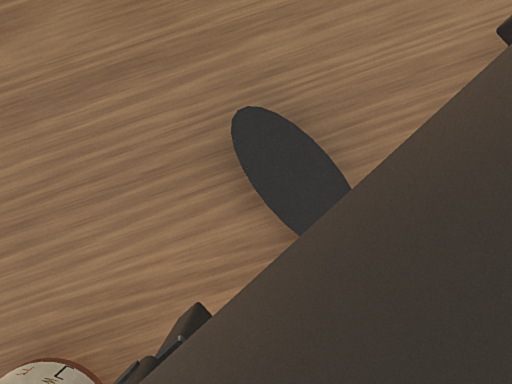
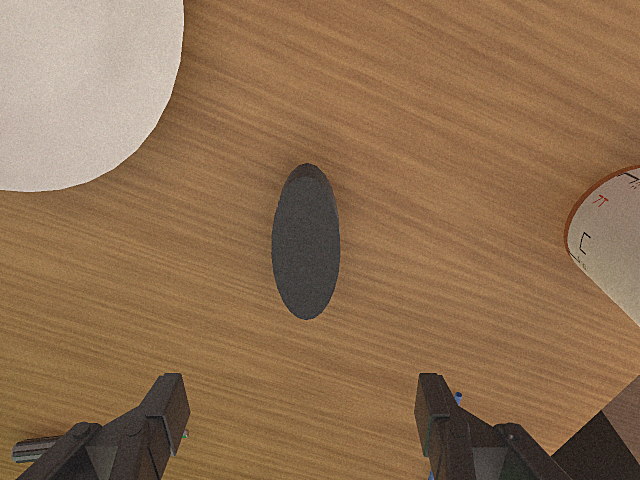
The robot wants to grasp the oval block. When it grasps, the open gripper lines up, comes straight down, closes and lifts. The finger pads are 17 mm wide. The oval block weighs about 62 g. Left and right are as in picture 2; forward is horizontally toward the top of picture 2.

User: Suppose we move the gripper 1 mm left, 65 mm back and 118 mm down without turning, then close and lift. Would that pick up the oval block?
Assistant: No
